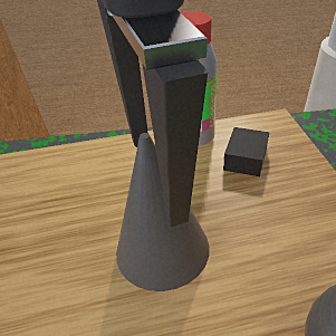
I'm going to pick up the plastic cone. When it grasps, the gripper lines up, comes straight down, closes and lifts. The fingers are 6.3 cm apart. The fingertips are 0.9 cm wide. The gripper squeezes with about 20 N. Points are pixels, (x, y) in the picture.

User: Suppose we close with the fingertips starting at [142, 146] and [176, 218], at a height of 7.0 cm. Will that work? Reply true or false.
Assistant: true
